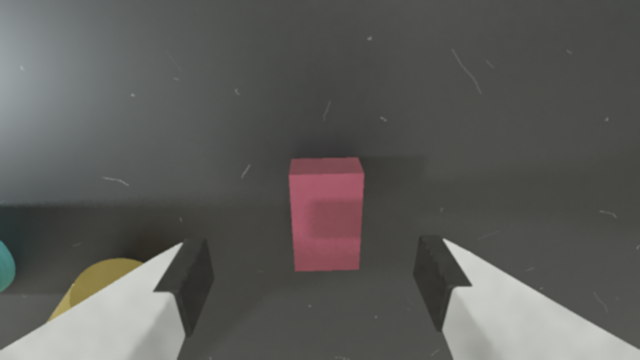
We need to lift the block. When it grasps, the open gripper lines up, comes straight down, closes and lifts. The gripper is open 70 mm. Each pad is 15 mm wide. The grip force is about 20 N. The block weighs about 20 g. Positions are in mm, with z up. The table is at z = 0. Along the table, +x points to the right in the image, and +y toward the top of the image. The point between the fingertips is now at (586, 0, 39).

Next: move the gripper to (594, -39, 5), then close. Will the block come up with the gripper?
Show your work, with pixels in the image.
Open fingertips: (261, 275) and (401, 273)
Their height above the table: 5 mm
Way in: clear.
Between the pads: nothing. They close 5 mm to the side of it.
Answer: No
